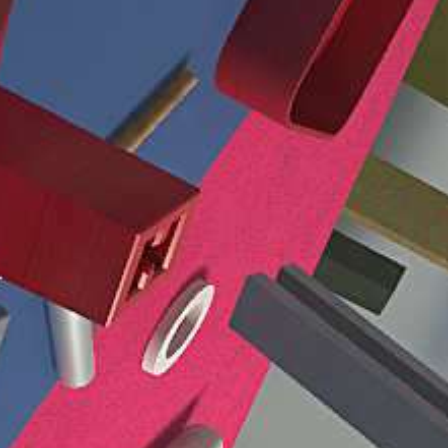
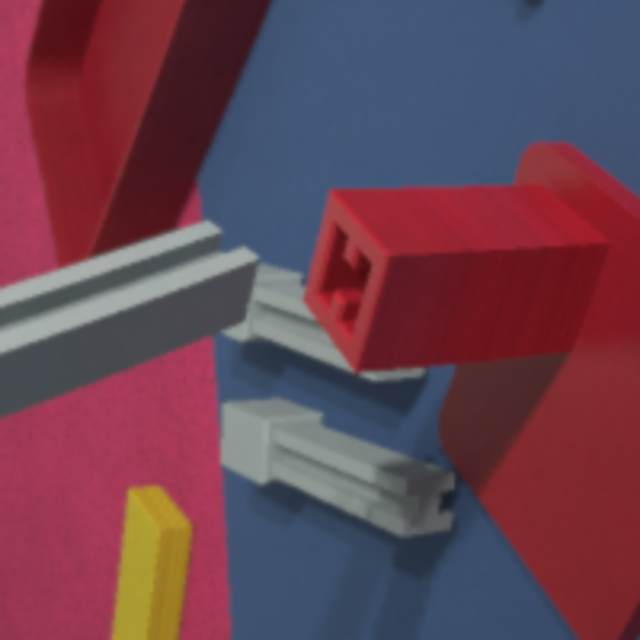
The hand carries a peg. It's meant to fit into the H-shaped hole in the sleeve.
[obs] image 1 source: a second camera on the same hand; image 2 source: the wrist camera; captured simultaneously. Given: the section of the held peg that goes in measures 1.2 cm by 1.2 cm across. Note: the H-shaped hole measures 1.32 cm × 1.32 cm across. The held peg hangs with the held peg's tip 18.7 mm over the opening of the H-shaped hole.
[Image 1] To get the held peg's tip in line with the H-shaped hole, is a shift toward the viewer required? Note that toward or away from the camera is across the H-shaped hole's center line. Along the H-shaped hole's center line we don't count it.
yes
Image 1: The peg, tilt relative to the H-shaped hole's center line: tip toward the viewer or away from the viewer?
away
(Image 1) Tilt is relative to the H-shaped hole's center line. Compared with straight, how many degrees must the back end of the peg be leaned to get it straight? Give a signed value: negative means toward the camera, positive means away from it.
+20°
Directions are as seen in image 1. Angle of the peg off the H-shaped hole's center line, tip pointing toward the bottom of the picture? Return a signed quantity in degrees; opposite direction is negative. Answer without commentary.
-11
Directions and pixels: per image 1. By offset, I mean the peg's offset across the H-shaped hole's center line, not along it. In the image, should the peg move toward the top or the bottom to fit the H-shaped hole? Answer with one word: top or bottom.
bottom
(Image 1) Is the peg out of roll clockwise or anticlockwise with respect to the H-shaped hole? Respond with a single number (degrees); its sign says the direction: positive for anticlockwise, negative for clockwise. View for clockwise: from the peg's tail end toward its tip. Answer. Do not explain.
-3
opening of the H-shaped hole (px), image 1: (156, 256)
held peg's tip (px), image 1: (261, 293)
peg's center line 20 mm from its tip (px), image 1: (336, 353)
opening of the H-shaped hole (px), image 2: (341, 280)
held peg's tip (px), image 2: (226, 271)
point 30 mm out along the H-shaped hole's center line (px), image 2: (167, 287)
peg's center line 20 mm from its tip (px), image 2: (128, 307)
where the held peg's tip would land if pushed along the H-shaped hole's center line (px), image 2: (331, 266)
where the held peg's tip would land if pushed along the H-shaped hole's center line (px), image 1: (168, 247)
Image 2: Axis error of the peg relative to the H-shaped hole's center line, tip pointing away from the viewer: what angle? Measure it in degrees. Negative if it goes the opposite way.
+18
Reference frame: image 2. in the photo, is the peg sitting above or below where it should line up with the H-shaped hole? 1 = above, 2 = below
1
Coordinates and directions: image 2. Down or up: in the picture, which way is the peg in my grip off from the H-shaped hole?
up
